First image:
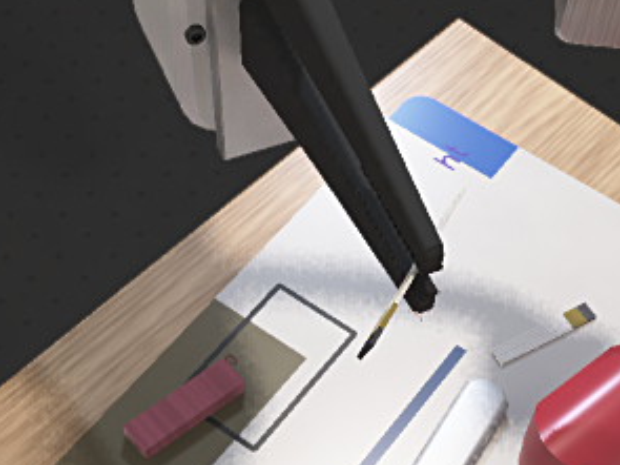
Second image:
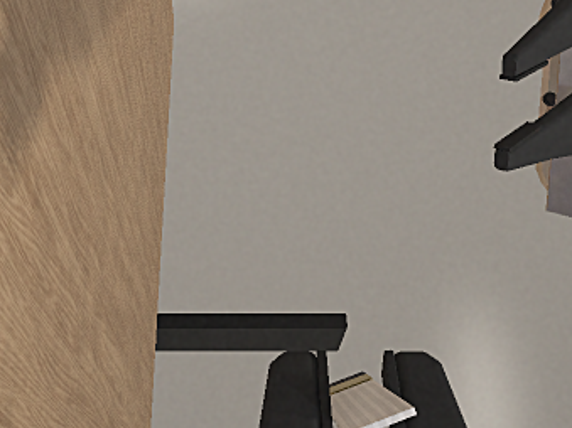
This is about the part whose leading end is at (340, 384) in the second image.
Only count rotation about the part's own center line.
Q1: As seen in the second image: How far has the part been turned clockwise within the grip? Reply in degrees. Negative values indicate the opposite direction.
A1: -19

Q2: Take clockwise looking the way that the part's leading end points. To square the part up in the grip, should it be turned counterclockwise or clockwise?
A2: clockwise

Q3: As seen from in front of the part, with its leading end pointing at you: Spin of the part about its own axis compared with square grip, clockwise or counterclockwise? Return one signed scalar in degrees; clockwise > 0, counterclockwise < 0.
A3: 19
